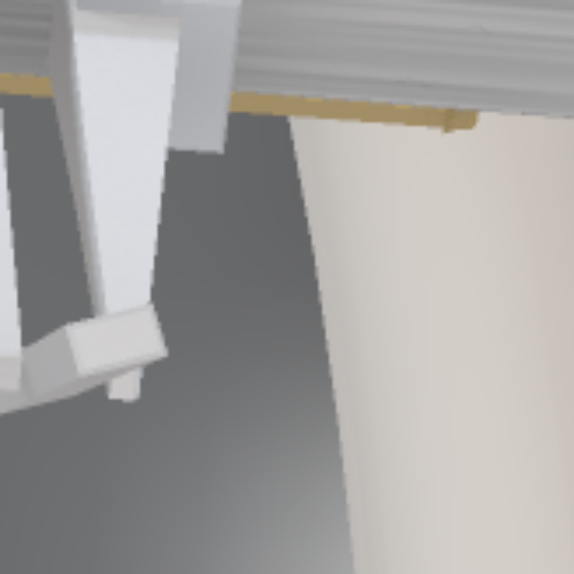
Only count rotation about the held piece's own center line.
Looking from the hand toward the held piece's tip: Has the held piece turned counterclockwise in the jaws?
No
